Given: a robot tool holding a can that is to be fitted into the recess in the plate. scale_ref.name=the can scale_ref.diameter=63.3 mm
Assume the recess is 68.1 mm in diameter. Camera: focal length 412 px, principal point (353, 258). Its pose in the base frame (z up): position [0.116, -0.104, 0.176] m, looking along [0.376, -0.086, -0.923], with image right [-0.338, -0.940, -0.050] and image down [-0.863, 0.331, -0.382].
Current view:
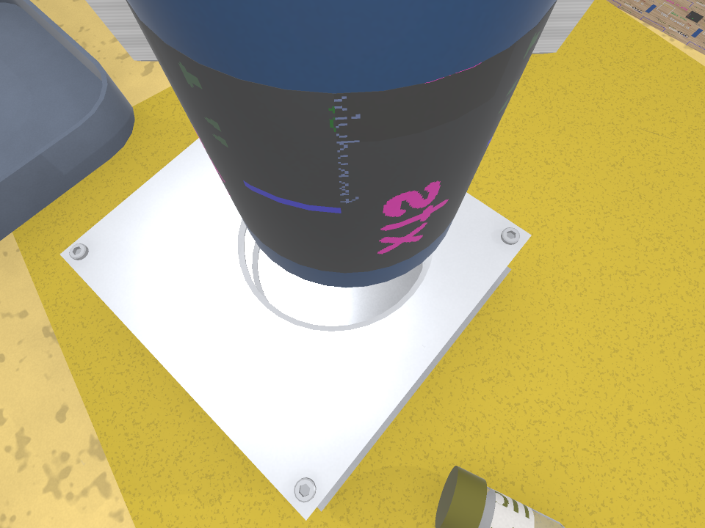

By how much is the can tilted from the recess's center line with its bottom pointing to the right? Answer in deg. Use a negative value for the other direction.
-3

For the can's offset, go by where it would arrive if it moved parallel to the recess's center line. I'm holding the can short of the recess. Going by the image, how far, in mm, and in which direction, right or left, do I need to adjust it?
6.8 mm, left

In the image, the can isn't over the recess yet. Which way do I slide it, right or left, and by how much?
Left, 6.8 mm

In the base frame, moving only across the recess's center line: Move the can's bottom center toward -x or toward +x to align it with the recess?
+x

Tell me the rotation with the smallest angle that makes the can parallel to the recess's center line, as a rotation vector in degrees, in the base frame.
[-3, 1, 0]

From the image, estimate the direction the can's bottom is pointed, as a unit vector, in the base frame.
[0.01, 0.05, -1.00]
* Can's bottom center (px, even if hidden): (348, 189)
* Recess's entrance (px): (335, 233)
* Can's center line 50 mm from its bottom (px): (345, 44)
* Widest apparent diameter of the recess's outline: 186 px
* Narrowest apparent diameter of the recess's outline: 167 px
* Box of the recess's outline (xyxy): [243, 156, 428, 325]
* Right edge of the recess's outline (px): (426, 219)
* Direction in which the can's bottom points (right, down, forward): [0.00, 0.38, 0.92]
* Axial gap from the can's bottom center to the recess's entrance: 29.9 mm
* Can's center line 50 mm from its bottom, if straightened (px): (332, 45)
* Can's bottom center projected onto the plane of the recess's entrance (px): (353, 233)
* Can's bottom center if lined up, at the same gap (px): (326, 190)
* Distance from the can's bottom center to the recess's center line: 6.8 mm
